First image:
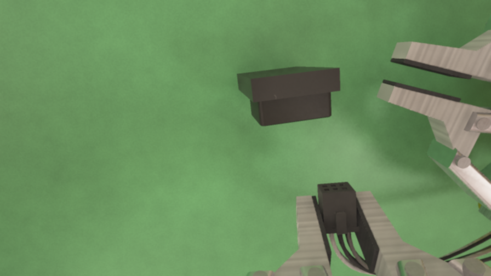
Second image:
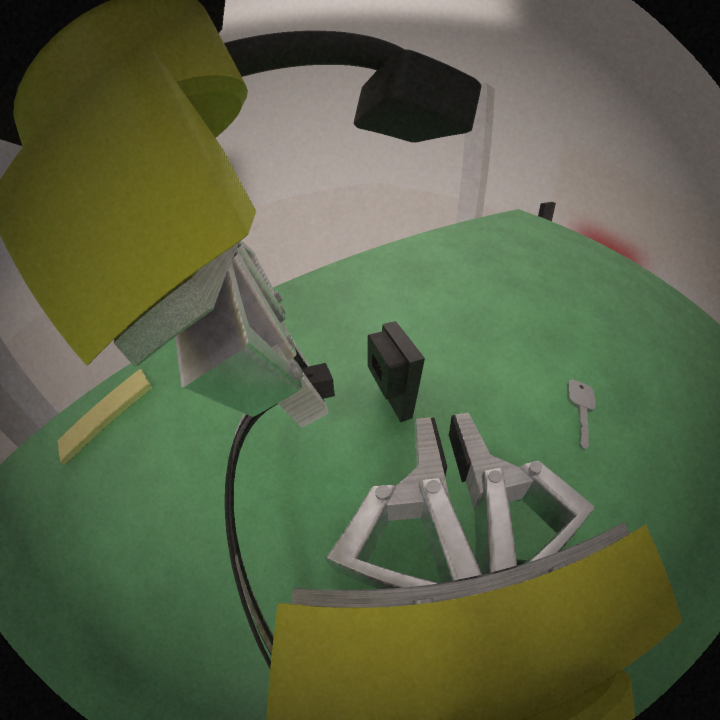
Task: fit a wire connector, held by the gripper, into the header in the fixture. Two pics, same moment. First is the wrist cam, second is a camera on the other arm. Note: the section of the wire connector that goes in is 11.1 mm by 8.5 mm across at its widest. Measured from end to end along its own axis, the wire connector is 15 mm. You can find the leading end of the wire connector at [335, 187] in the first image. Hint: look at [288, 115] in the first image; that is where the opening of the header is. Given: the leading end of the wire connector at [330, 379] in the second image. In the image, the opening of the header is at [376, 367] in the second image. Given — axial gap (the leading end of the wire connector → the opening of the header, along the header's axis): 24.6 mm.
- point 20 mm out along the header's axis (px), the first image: [292, 166]
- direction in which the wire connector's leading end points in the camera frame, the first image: [-0.10, -0.97, -0.21]
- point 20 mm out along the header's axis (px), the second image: [336, 378]
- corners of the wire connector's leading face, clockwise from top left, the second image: [326, 362], [333, 378], [335, 396], [328, 379]
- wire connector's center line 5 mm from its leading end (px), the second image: [318, 381]
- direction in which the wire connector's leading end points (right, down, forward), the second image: [0.94, -0.21, 0.26]
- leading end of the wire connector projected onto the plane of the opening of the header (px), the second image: [388, 362]
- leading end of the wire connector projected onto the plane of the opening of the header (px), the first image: [333, 118]

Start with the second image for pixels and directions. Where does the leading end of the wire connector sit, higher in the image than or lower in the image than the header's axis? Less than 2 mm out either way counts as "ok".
ok

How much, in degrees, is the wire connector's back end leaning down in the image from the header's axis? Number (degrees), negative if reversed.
-3

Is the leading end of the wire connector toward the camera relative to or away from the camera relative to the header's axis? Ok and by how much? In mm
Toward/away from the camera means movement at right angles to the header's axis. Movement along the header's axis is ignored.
18 mm toward

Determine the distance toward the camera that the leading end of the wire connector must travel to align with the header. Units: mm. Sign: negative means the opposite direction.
-18

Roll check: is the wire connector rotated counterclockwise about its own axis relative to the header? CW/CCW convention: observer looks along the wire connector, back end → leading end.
yes

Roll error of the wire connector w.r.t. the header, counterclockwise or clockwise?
counterclockwise

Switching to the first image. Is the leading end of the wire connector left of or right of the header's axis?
right

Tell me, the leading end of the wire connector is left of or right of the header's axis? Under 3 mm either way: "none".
right

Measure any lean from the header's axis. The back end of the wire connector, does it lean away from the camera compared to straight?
No

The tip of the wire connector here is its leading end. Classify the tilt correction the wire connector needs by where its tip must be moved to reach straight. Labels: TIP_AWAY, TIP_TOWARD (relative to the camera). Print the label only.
TIP_TOWARD
